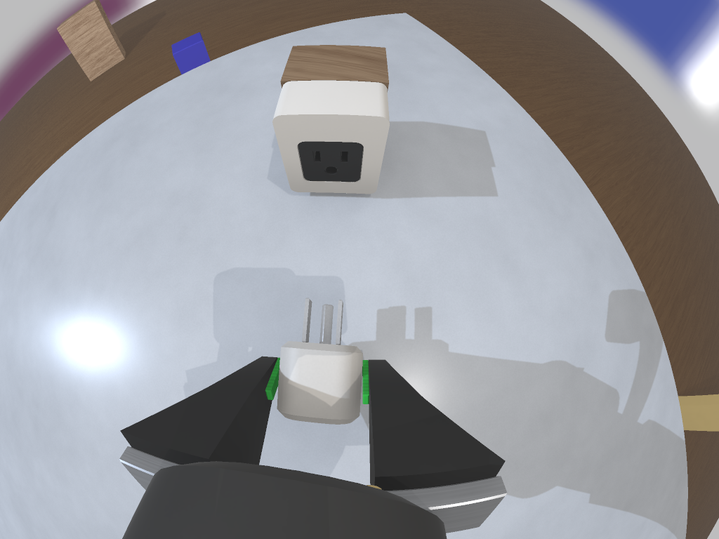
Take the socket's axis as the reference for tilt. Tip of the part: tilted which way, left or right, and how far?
2.3° to the right
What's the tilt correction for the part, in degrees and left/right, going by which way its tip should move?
2.3° left
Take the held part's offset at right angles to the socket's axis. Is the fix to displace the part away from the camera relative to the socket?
No
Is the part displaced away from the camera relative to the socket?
Yes
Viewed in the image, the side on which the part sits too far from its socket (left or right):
Right
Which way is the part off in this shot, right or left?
It's off to the right.
